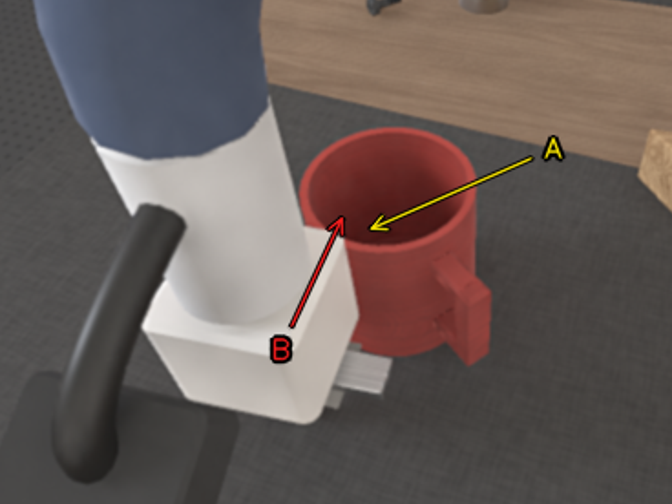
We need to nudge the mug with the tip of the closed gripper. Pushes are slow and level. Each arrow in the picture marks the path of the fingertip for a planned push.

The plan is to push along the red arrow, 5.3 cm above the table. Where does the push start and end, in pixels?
From [291, 326] to [341, 218]

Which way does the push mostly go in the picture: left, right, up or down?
up

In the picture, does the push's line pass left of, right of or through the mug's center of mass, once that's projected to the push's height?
Left of it

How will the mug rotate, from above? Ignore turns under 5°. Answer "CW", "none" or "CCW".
CW
